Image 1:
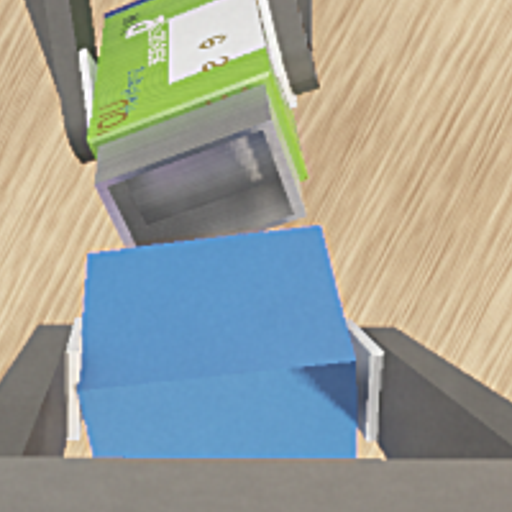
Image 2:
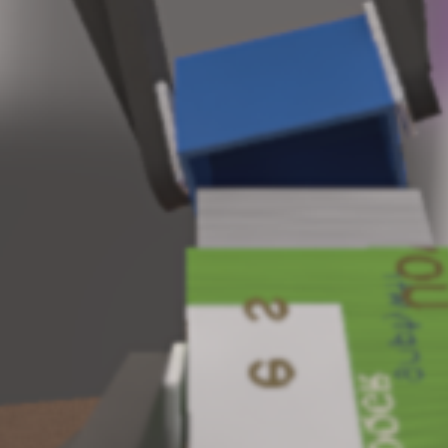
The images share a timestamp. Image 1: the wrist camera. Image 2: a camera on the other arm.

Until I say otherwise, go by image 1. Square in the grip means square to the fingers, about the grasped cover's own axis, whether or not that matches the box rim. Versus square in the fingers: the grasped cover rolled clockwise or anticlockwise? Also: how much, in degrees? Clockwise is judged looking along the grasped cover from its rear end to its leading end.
9° anticlockwise

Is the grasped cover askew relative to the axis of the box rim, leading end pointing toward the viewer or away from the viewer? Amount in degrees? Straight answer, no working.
2° toward

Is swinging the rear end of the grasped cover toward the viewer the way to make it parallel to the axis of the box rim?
Yes

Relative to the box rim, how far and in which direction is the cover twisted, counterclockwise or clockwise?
It's twisted 14° clockwise.

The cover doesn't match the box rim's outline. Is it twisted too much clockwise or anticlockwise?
clockwise

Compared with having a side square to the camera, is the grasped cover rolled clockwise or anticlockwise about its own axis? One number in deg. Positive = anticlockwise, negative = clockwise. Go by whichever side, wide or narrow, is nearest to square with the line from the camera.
2

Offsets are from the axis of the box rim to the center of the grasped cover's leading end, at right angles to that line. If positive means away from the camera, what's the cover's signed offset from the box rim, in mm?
+5.3 mm

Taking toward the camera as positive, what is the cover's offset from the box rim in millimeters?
-5.3 mm
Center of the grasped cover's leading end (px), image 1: (210, 298)
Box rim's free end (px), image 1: (201, 200)
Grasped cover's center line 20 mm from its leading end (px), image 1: (218, 385)
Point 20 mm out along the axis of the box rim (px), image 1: (204, 266)
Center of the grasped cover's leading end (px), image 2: (298, 187)
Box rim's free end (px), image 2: (304, 243)
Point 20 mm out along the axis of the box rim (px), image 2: (293, 163)
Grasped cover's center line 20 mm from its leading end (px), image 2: (288, 123)
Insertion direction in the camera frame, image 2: [0.05, 0.69, -0.72]
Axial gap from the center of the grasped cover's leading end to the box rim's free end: 21.0 mm
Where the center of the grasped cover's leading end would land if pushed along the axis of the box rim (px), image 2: (309, 272)
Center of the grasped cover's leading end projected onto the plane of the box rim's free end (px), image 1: (206, 227)
